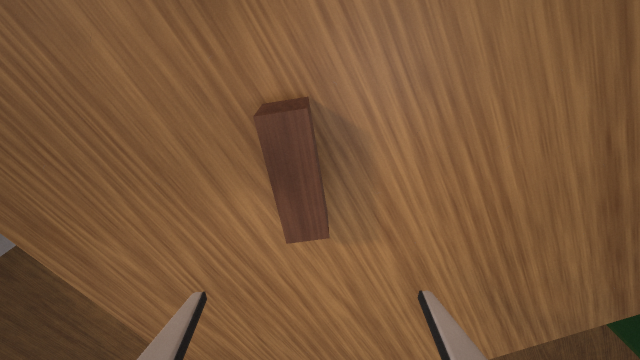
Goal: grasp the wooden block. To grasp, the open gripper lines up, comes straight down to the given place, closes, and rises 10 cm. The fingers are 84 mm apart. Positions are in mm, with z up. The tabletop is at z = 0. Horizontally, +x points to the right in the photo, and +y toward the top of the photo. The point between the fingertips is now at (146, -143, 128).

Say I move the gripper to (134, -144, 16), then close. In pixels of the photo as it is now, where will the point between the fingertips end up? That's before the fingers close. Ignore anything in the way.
(297, 172)

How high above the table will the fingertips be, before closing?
16 mm

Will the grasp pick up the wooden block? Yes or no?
Yes
